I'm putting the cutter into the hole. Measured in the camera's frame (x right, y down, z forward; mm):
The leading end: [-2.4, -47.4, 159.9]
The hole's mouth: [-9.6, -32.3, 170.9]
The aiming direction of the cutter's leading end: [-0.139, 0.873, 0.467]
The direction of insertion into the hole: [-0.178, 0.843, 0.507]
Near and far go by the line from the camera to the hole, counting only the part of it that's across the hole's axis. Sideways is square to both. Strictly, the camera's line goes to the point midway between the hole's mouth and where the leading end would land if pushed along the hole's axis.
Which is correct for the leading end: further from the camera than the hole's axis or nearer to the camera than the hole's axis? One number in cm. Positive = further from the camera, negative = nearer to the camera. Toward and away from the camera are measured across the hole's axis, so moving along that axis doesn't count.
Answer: -0.2
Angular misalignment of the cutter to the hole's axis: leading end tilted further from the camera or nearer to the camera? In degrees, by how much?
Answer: 3° nearer
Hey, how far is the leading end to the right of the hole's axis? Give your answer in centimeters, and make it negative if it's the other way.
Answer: 0.4
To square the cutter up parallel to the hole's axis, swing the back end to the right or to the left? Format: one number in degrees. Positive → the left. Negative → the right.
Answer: -2
